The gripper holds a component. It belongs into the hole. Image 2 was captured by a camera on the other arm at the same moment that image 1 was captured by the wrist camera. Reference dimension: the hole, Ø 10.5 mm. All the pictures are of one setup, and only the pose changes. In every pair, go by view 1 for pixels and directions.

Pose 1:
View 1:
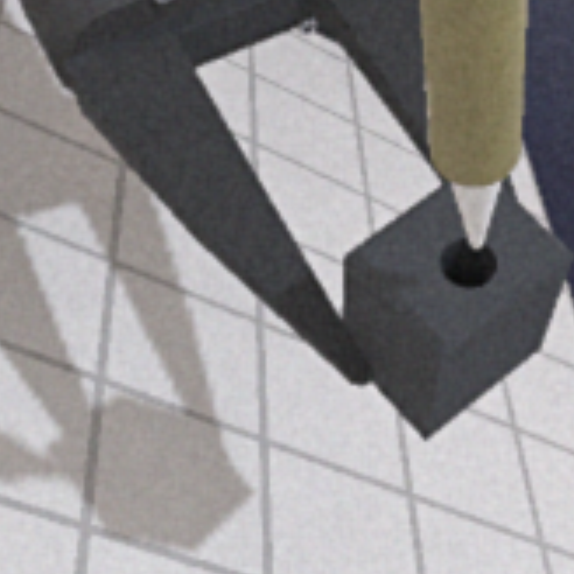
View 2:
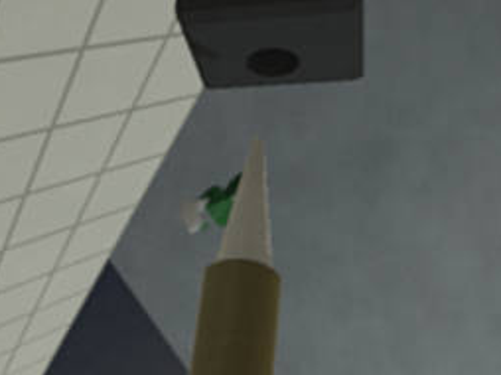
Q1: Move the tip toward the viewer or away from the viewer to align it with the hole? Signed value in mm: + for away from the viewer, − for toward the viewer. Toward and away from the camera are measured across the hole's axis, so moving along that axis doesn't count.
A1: 4

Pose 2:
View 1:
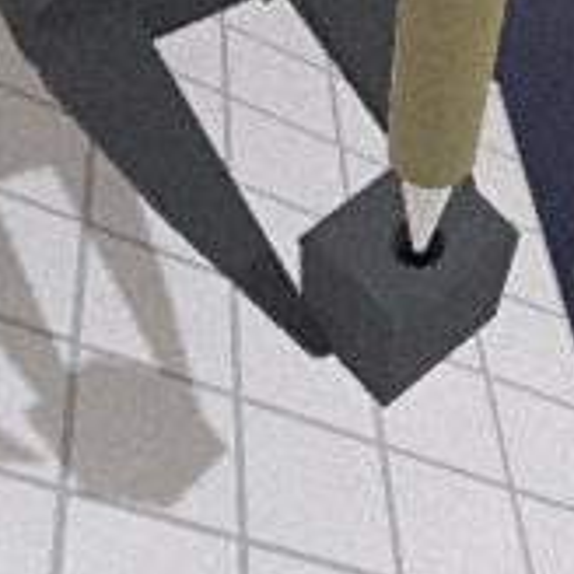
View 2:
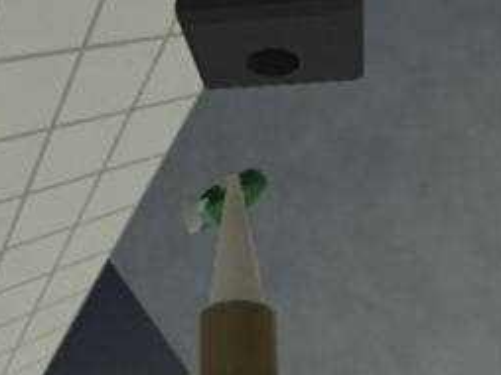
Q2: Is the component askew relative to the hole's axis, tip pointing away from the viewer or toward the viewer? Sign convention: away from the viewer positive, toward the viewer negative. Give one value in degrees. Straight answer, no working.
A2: -5
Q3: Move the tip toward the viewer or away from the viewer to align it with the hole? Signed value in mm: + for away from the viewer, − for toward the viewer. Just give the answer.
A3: 11

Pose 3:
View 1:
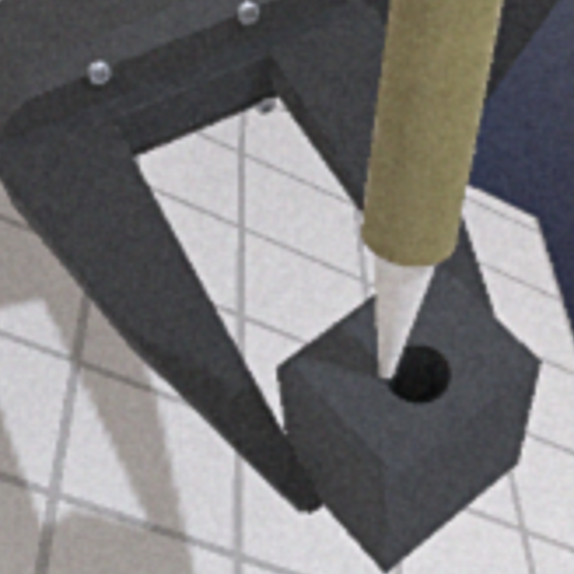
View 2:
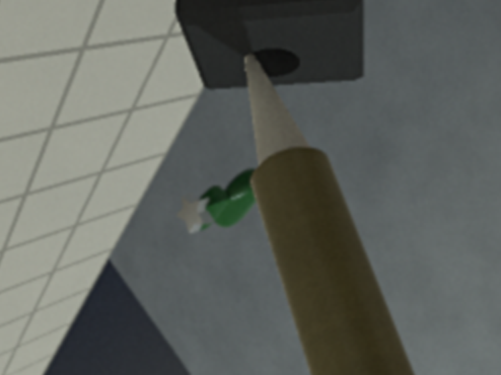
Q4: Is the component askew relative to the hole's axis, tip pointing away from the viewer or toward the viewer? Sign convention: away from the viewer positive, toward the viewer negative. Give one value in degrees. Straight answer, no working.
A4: -19
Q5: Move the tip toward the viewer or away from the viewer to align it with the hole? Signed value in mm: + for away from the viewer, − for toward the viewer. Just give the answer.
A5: 1

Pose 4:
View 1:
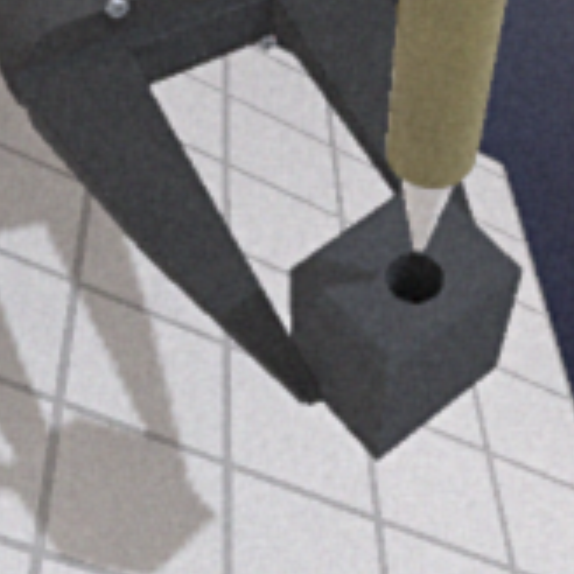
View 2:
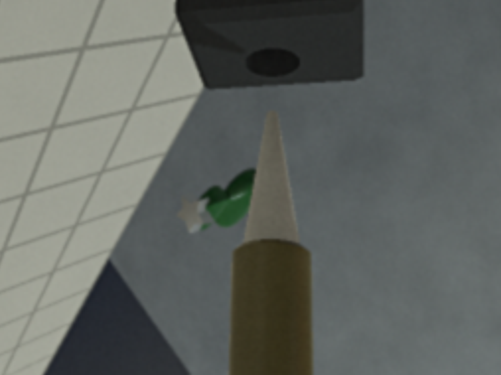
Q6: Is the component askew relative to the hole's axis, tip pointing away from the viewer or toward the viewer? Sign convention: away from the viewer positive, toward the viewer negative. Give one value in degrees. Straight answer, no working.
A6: 0
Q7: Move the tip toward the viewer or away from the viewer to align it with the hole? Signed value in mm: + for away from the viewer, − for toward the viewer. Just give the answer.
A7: 0
